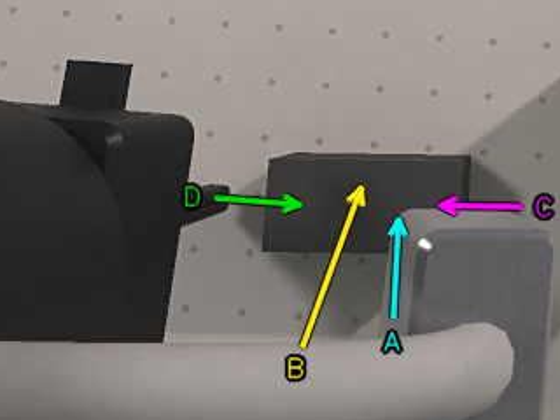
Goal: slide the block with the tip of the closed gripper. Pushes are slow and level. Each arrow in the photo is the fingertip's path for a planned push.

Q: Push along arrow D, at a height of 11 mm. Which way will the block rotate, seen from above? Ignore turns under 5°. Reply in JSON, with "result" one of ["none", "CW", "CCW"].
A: {"result": "none"}
